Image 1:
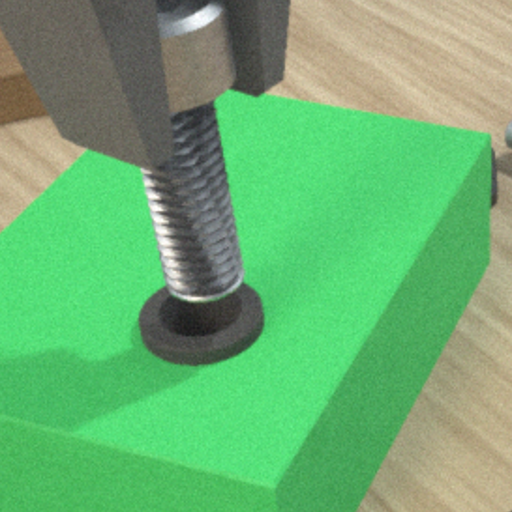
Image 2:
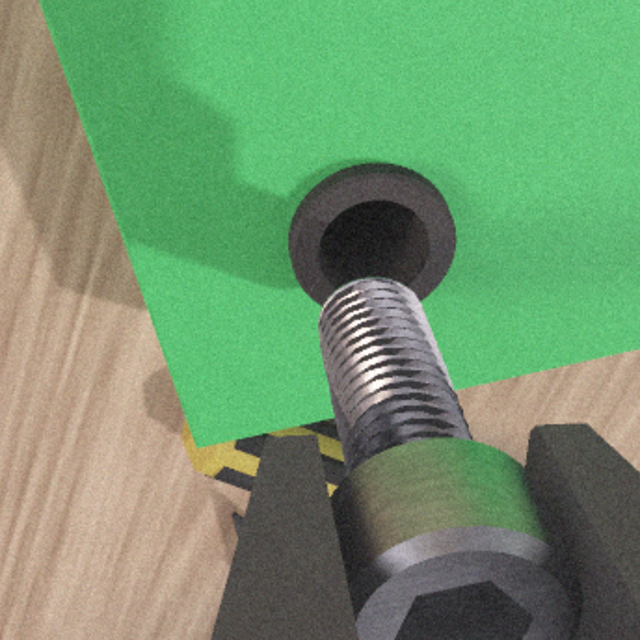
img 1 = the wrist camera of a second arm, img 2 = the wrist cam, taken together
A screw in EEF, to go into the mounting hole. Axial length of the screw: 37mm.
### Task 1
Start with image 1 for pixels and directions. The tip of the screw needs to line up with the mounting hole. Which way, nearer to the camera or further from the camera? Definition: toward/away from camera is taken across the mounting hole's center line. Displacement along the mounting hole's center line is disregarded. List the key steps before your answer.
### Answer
Image 1: tip at [205, 280], mounting hole at [200, 310]
Image 2: tip at [369, 320], mounting hole at [374, 250]
Let g be the gap along the axis, d the offset away from image 1's camera, and s the offset to the right in image 1
s ≈ 1.3 mm
In image 1 it looks 3.6 mm out along the axis: 0.79 g + 0.62 d = 3.6
In image 2 it looks -2.4 mm across the axis (right is positive): 0.88 d + 0.47 s = -2.4
Solving: g = 7.2 mm, d = -3.4 mm
So: further

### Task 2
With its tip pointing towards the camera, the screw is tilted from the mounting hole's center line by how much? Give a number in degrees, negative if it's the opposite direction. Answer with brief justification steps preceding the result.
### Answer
If it were straight, the screw would be seen about 53° from end-on
It's seen about 54° from end-on
Its tail end leans 54 - 53 = 1° further from the camera, so its tip points nearer to the camera
So: +1

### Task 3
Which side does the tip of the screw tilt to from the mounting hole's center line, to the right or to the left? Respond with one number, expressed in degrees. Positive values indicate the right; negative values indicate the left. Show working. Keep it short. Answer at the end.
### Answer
Tip at [205, 280]
20 mm back along its center line: [178, 141]
If it were straight, that would be at [182, 142]
The difference has a component of 3.4 px to the left
At about 8.89 px/mm, that's 3.4 / 8.89 = 0.4 mm
Its tail end leans asin(0.4 / 20) = 1° that way, so its tip points to the right
So: +1

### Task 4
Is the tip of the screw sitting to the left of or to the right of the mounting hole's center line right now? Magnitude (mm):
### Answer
1.3 mm right

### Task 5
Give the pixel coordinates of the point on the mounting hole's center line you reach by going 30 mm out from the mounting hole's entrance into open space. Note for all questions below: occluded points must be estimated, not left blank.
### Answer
[164, 108]

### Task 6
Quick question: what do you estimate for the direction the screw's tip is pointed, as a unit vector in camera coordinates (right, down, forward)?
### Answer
[0.02, 0.76, 0.65]

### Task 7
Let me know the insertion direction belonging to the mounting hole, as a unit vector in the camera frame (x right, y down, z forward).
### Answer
[0.00, 0.75, 0.66]

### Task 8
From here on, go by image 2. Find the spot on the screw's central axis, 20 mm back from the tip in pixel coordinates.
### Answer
[409, 456]

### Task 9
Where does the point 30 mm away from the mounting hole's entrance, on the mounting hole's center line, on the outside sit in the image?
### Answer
[438, 450]

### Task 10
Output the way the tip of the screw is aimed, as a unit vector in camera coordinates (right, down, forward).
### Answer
[-0.03, -0.50, 0.87]

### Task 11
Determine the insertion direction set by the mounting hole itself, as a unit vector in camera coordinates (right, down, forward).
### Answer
[-0.03, -0.52, 0.85]

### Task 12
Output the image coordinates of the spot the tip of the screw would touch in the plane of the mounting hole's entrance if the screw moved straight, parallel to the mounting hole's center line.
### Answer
[358, 280]

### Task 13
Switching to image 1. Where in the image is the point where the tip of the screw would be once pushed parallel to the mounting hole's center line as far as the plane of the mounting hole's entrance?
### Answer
[213, 324]
